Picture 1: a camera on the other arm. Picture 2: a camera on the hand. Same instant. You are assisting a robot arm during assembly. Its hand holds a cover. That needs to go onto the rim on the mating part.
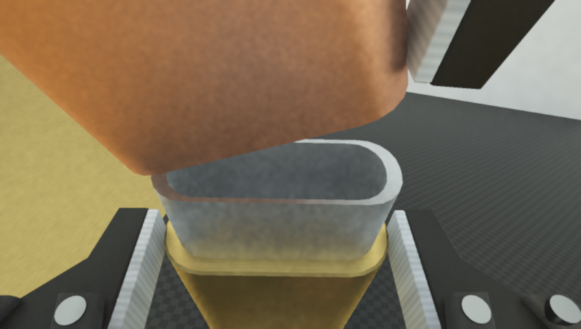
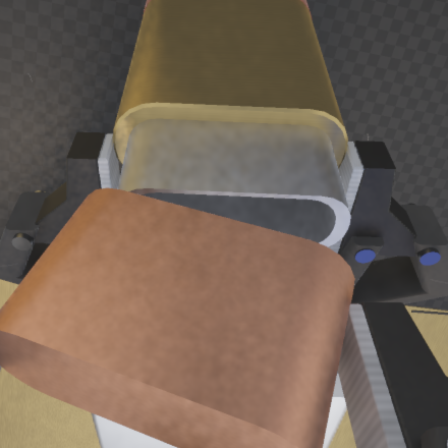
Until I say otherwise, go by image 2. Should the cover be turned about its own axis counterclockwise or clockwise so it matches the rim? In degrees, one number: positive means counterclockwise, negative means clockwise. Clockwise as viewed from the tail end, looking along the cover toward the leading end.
-2
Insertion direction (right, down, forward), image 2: [0.04, -0.72, 0.69]
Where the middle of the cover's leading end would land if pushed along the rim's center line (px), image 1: (256, 153)
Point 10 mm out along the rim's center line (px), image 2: (231, 262)
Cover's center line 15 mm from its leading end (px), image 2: (175, 321)
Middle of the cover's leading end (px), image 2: (209, 249)
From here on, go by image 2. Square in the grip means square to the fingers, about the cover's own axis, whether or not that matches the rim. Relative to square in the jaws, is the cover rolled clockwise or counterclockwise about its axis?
Counterclockwise
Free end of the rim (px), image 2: (230, 221)
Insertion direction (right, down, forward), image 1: [-0.03, 0.65, 0.76]
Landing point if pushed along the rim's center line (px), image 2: (210, 207)
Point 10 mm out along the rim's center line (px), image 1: (278, 127)
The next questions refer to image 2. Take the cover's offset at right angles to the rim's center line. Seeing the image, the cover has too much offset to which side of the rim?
The left
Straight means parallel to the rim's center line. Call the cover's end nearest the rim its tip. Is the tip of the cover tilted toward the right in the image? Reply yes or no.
yes
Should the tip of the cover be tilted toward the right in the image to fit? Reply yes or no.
no
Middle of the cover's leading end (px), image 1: (254, 111)
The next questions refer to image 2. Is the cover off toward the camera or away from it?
toward
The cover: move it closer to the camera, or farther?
Farther
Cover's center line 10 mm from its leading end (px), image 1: (227, 59)
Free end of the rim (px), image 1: (277, 168)
